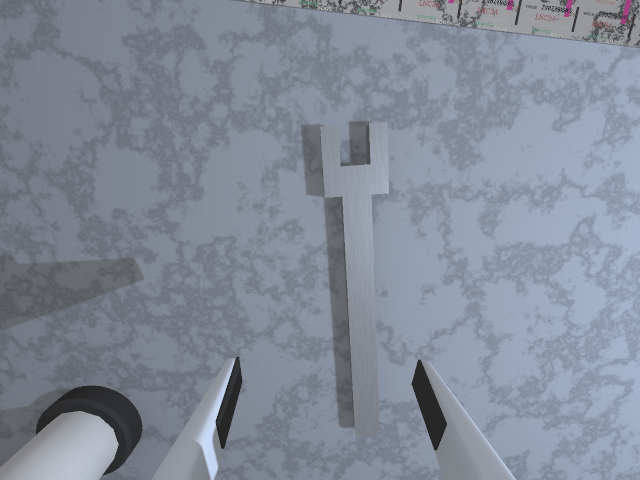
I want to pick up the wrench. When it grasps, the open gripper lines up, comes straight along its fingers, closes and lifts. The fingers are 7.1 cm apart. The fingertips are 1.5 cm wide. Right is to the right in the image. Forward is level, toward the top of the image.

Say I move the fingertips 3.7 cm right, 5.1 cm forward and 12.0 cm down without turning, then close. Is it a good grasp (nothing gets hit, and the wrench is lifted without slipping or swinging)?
No

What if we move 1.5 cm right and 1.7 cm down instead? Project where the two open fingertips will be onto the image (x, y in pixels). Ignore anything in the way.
(282, 345) and (432, 347)
